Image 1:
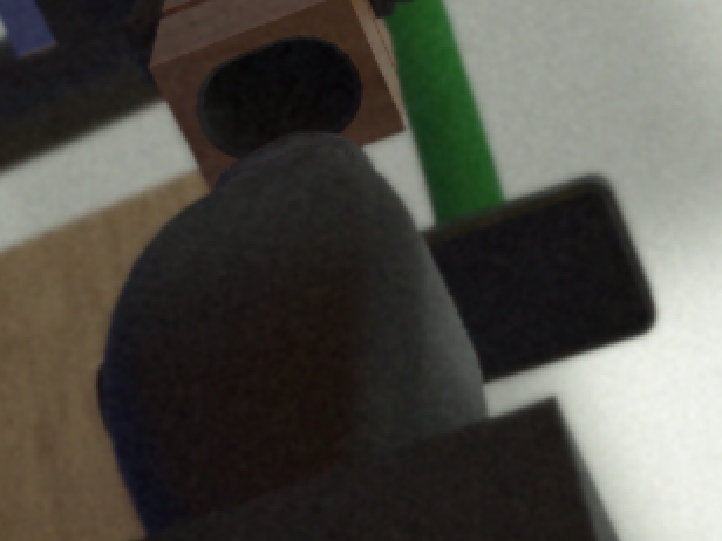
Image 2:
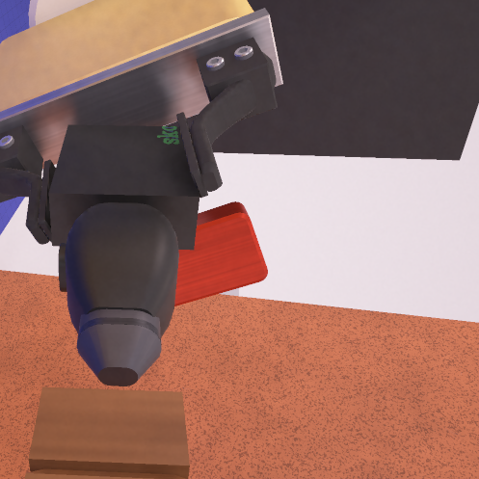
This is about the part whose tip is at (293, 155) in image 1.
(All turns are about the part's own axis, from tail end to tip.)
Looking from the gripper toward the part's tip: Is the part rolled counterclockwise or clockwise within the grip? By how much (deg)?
Counterclockwise, 22.1°
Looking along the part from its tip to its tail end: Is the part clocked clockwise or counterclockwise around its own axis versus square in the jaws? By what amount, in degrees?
Clockwise, 22.1°
